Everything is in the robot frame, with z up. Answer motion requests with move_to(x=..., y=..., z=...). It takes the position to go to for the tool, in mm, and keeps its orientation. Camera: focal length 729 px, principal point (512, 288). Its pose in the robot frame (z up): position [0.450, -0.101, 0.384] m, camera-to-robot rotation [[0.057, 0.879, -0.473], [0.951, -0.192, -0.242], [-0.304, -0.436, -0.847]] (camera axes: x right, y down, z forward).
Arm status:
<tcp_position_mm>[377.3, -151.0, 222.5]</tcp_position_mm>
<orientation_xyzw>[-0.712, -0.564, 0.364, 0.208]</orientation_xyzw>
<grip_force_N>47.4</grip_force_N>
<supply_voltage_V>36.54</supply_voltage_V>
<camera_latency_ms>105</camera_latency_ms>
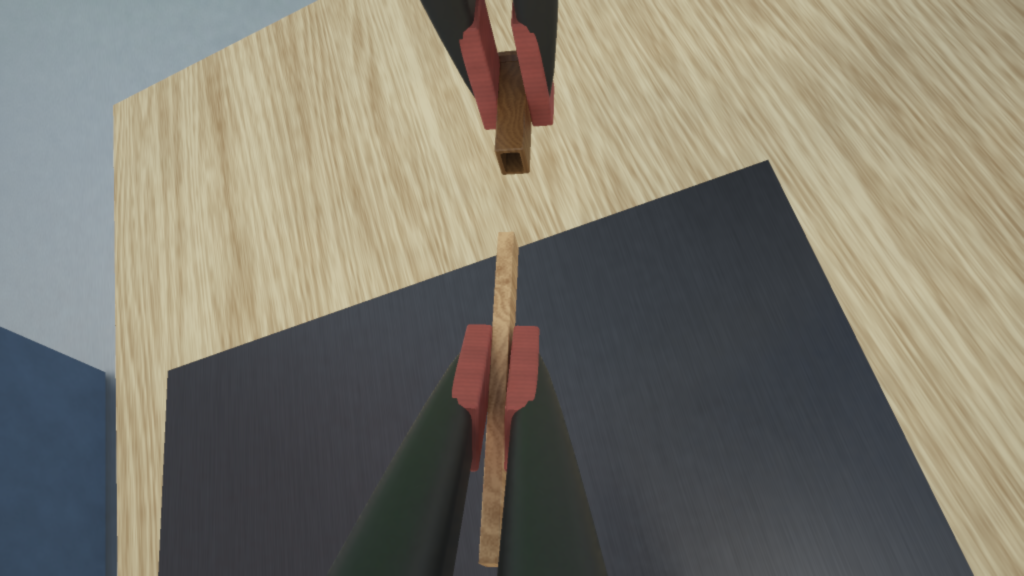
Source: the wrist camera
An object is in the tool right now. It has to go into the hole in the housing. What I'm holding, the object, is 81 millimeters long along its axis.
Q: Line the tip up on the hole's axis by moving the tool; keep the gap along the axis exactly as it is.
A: move_to(x=377.3, y=-151.0, z=222.6)
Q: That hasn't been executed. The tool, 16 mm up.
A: move_to(x=377.3, y=-151.0, z=238.5)
